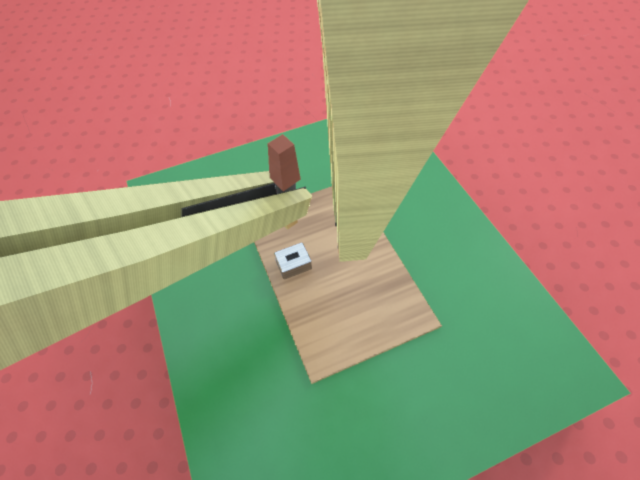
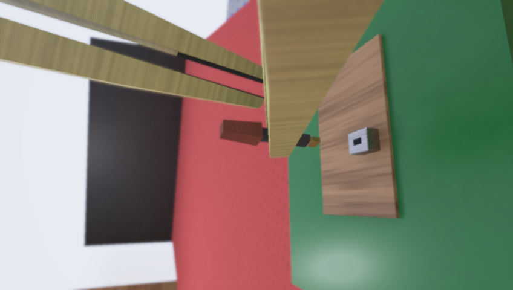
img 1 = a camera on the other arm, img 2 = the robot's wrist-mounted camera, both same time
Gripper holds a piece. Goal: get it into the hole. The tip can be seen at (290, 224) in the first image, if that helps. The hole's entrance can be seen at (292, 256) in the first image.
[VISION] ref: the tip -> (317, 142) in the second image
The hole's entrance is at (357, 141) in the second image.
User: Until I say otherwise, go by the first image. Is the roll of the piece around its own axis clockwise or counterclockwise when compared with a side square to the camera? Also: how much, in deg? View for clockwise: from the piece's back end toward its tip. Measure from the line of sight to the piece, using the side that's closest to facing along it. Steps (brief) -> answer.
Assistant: Across its tip, its midline runs from (285, 228) to (295, 220)
Square to the camera, that would run from (284, 225) to (297, 223)
So it's rolled about 33° counterclockwise
Answer: 33 deg counterclockwise

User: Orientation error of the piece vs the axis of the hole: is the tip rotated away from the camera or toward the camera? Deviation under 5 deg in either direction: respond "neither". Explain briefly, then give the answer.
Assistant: If it were straight, the piece would be seen about 36° from end-on
It's seen about 33° from end-on
Its back end leans 36 - 33 = 3° toward the camera, so its tip points away from the camera
Answer: neither

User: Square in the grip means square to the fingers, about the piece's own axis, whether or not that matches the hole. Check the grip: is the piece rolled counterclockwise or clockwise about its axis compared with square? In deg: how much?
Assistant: 4 deg counterclockwise

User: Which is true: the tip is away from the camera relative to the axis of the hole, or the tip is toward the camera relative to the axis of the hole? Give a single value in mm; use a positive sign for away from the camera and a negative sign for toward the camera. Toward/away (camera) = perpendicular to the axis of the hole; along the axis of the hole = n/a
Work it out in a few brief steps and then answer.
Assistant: The first image: tip at (290, 224), hole at (292, 256)
The second image: tip at (317, 142), hole at (357, 141)
Let g be the gap along the axis, d the offset away from the first image's camera, and s the offset to the right in the first image
s ≈ 1.4 mm
In the first image it looks 12.8 mm out along the axis: 0.53 g + 0.85 d - 0.01 s = 12.8
In the second image it looks 17.6 mm out along the axis: 0.79 g - 0.01 d + 0.61 s = 17.6
Solving: g = 21.2 mm, d = 1.8 mm
Answer: 1.8

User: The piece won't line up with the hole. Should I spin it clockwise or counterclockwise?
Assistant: Spin it 17° clockwise.

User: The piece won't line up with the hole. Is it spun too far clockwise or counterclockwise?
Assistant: It's spun 17° too far counterclockwise.

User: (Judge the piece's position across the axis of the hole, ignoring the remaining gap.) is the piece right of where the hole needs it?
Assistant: yes

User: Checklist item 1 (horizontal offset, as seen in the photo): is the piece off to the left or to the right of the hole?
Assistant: Right
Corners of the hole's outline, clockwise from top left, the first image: (284, 255), (297, 251), (300, 256), (287, 261)
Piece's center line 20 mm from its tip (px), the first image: (287, 194)
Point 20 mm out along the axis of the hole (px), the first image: (288, 230)
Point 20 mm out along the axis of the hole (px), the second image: (321, 138)
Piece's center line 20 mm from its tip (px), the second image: (278, 137)
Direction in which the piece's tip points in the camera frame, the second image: [0.94, 0.12, 0.32]
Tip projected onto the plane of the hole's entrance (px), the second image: (355, 145)
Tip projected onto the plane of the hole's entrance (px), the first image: (295, 252)

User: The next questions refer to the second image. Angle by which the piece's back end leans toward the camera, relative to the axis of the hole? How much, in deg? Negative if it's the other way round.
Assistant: -1

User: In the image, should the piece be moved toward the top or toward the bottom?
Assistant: Top

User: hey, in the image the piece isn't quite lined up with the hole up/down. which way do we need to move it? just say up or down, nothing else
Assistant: up
